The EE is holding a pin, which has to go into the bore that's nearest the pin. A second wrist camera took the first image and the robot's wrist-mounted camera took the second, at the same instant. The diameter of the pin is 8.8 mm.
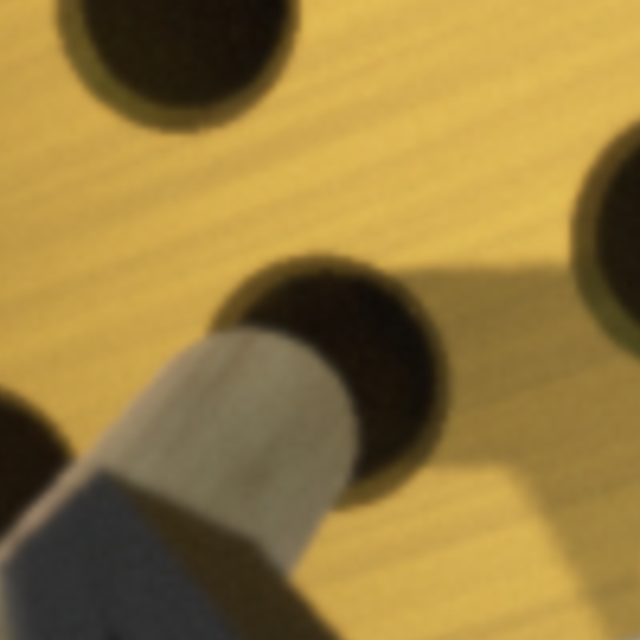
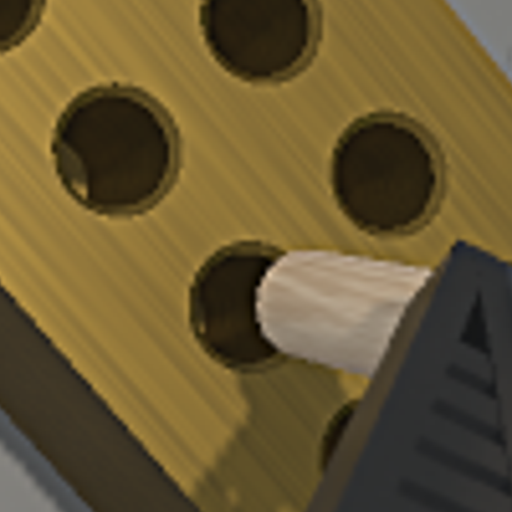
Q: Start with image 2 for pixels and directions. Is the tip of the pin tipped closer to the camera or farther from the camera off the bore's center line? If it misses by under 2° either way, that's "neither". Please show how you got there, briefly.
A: Tip at (306, 303)
10 mm back along its center line: (359, 315)
If it were straight, that would be at (354, 296)
The difference has a component of 2.9 px farther from the camera
At about 11.83 px/mm, that's 2.9 / 11.83 = 0.2 mm
Its tail end leans asin(0.2 / 10) = 1° that way, so its tip points closer to the camera
Final answer: neither
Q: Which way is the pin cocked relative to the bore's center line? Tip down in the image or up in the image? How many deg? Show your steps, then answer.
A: Tip at (306, 303)
10 mm back along its center line: (359, 315)
If it were straight, that would be at (354, 296)
The difference has a component of 19.7 px down in the image
At about 12.86 px/mm, that's 19.7 / 12.86 = 1.5 mm
Its tail end leans asin(1.5 / 10) = 9° that way, so its tip points up in the image
Final answer: up, 9°
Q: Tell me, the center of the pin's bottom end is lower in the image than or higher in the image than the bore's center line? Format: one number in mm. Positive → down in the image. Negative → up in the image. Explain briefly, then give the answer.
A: Tip at (306, 303), bore at (251, 307)
Gap along the axis ≈ 11.3 mm
Pushed straight in, it lands at (258, 310)
Its miss has a component of 4.3 px down in the image
Scale that way ≈ 11.47 px/mm
Offset = 4.3 / 11.47 = 0.4 mm
Final answer: 0.4
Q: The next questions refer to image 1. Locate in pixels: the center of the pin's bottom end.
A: (246, 437)
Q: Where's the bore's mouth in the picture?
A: (322, 383)
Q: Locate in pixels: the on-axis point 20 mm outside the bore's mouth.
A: (155, 505)
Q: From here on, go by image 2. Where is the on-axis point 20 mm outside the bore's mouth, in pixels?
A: (339, 293)
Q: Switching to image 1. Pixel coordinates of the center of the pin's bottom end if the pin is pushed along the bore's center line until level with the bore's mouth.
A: (333, 372)
